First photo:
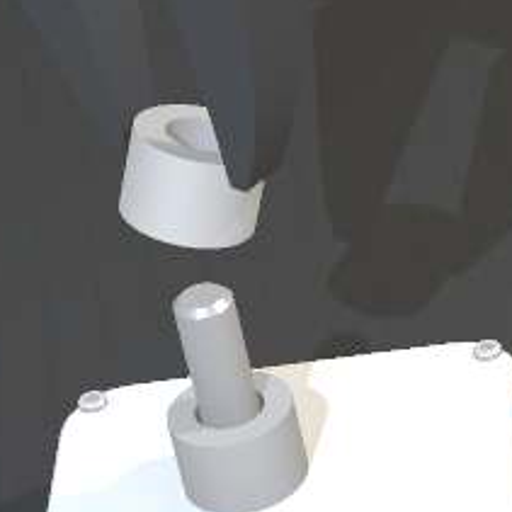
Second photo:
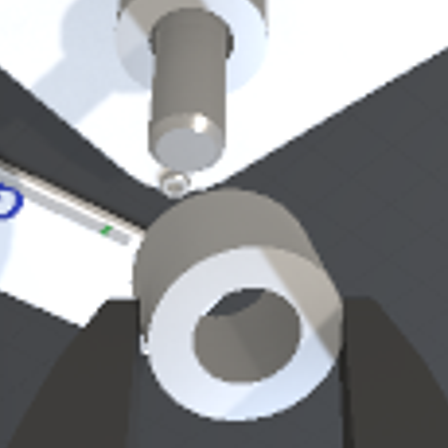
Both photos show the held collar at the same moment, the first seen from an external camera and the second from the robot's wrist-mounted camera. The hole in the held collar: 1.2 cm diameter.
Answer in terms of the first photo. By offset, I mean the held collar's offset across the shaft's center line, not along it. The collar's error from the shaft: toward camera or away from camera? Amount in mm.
Toward camera, 5.5 mm.
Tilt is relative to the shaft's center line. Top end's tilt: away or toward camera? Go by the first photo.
away
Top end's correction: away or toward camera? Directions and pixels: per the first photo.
toward
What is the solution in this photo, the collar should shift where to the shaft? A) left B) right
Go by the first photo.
A
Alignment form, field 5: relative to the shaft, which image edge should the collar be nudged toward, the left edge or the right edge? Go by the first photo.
Left edge
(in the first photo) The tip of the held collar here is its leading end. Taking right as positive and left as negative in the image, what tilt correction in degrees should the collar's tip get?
21°
